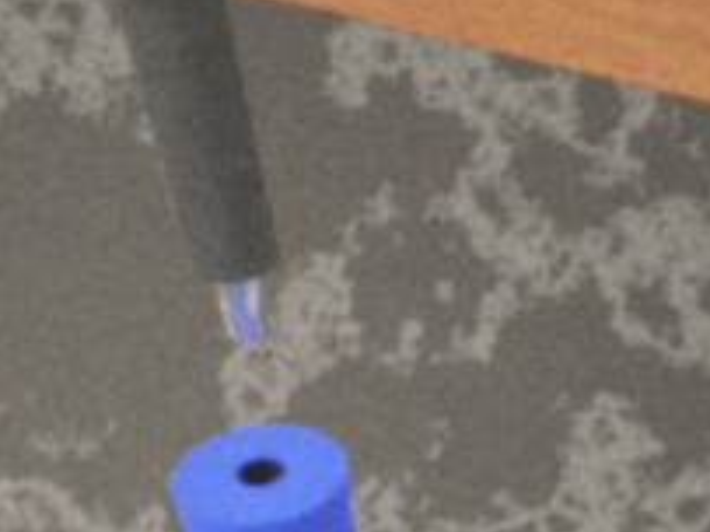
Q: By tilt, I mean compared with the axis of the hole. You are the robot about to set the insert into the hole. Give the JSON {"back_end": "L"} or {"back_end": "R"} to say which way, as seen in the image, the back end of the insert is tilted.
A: {"back_end": "L"}
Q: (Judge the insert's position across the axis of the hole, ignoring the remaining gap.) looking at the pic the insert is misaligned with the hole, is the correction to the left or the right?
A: to the left
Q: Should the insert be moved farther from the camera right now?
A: No
